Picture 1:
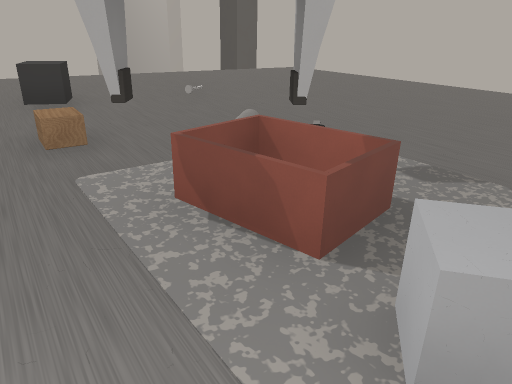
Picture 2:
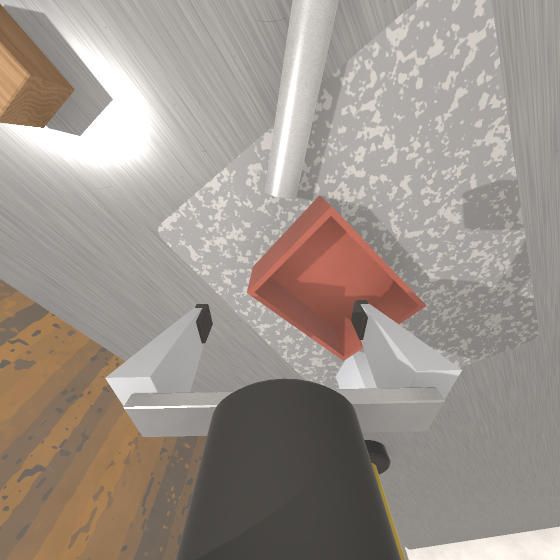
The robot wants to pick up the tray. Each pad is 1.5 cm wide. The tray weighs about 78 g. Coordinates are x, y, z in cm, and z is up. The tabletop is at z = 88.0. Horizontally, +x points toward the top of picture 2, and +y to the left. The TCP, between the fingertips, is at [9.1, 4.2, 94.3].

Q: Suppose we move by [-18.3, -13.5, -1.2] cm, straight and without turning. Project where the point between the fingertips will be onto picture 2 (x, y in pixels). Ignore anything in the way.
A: [399, 433]

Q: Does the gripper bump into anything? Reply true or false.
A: false

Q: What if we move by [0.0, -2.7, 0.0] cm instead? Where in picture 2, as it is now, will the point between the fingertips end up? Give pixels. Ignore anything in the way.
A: [322, 312]

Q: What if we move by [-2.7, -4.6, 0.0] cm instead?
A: [344, 341]

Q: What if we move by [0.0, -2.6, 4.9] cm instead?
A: [338, 378]

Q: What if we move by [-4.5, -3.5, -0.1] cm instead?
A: [326, 357]
